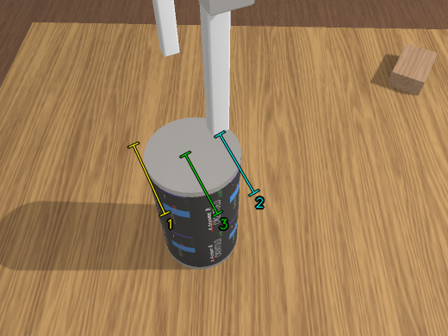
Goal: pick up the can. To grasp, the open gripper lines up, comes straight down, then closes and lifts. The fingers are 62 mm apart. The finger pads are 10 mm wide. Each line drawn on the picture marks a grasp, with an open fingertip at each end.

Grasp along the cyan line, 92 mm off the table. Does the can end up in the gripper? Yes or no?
No
